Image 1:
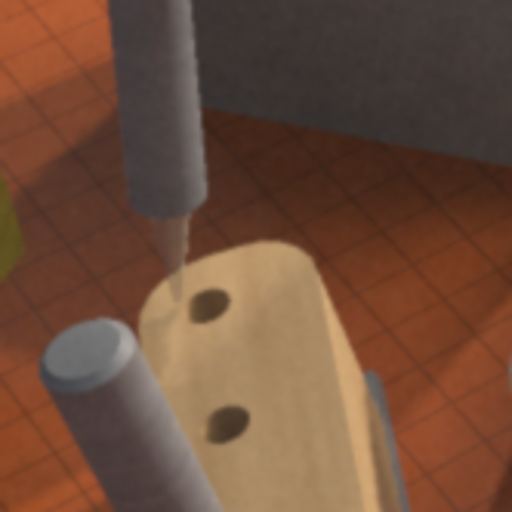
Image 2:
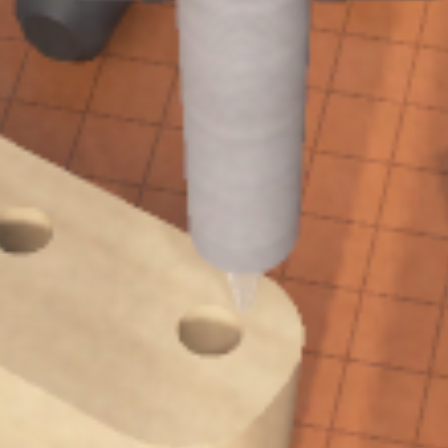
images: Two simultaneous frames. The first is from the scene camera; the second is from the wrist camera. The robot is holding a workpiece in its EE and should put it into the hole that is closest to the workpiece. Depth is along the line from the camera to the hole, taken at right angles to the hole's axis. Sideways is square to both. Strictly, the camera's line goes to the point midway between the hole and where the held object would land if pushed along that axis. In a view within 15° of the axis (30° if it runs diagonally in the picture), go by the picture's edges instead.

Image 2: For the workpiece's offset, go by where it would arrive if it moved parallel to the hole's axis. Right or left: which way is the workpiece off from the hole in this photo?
It's off to the right.

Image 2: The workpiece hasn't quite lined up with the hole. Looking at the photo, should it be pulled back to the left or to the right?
It should be pulled back to the left.

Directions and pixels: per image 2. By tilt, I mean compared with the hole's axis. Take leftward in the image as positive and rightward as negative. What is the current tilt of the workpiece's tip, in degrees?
-2°

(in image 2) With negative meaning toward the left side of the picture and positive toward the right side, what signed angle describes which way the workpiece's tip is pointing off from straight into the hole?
+2°

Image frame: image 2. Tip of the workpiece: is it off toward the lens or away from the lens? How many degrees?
Away from the lens, 15°

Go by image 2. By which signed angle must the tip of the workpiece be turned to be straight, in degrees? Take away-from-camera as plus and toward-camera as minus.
-15°

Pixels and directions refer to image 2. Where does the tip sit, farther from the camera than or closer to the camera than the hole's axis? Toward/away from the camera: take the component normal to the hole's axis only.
farther

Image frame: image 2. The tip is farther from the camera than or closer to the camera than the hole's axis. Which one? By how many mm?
2.0 mm farther
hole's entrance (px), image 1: [207, 306]
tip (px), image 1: [177, 299]
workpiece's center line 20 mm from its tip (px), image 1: [165, 173]
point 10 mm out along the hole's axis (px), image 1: [181, 253]
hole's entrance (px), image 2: [209, 331]
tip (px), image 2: [244, 307]
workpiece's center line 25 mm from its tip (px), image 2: [244, 176]
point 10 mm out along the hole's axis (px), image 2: [214, 258]
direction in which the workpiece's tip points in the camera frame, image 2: [0.00, 0.37, 0.93]
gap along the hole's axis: 1.2 mm
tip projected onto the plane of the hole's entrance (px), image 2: [243, 316]
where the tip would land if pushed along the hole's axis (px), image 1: [180, 305]

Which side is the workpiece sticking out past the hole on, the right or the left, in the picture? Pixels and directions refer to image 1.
left

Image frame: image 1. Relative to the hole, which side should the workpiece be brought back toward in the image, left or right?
Right
